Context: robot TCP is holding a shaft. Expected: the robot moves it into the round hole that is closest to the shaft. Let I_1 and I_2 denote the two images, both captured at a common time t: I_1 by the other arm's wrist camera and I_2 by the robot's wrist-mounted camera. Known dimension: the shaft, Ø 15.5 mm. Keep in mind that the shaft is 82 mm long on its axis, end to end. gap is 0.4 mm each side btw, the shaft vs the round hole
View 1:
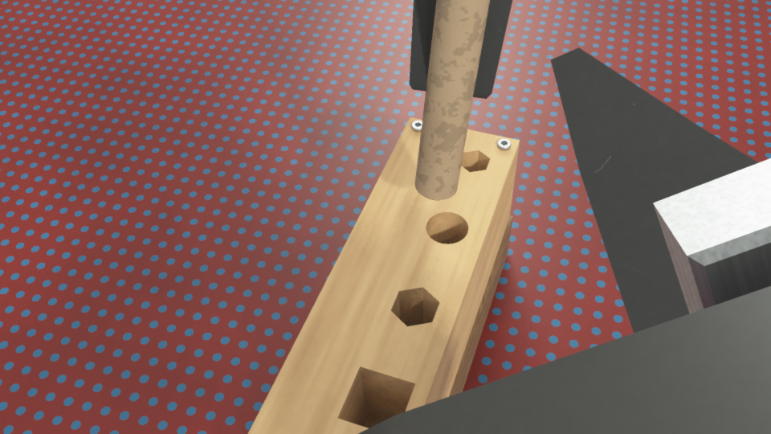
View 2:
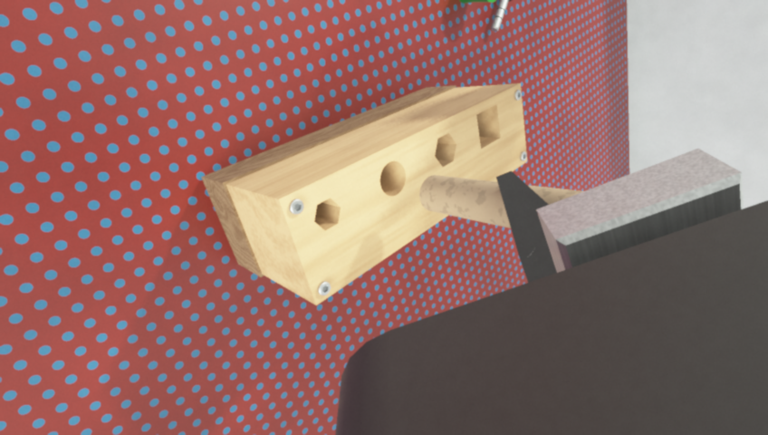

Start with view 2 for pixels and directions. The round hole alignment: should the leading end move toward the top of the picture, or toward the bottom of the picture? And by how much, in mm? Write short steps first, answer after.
Leading end at (430, 192), round hole at (393, 178)
Gap along the axis ≈ 20.8 mm
Pushed straight in, it lands at (397, 186)
Its miss has a component of 7.5 px toward the bottom of the picture
Scale that way ≈ 2.16 px/mm
Offset = 7.5 / 2.16 = 3.5 mm
Final answer: Up, 3.5 mm

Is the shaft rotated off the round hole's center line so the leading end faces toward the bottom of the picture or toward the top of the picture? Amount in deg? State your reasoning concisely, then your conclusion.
Leading end at (430, 192)
30 mm back along its center line: (483, 201)
If it were straight, that would be at (489, 202)
The difference has a component of 0.5 px toward the top of the picture
At about 2.66 px/mm, that's 0.5 / 2.66 = 0.2 mm
Its back end leans asin(0.2 / 30) = 0° that way
Final answer: 0 degrees

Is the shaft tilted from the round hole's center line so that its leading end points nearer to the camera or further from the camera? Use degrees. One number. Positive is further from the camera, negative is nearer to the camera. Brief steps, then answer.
If it were straight, the shaft would be seen about 49° from end-on
It's seen about 42° from end-on
Its back end leans 49 - 42 = 7° nearer to the camera, so its leading end points further from the camera
Final answer: 7

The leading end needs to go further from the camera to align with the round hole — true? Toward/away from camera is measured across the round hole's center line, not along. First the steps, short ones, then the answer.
View 2: leading end at (430, 192), round hole at (393, 178)
View 1: leading end at (435, 189), round hole at (447, 227)
Let g be the gap along the axis, d the offset away from view 2's camera, and s the offset downward in view 2
s ≈ 3.5 mm
In view 2 it looks 16.7 mm out along the axis: 0.69 g + 0.72 d - 0.01 s = 16.7
In view 1 it looks 13.7 mm out along the axis: 0.65 g - 0.54 d + 0.53 s = 13.7
Solving: g = 20.9 mm, d = 3.2 mm
Final answer: No
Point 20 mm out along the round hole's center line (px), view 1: (448, 192)
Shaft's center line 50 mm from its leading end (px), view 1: (452, 72)
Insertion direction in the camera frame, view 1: [0.04, 0.66, 0.75]
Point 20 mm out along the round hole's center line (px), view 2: (425, 183)
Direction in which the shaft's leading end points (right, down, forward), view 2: [-0.57, -0.15, 0.81]
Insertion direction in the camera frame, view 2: [-0.67, -0.17, 0.73]
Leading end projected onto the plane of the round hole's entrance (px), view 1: (434, 227)
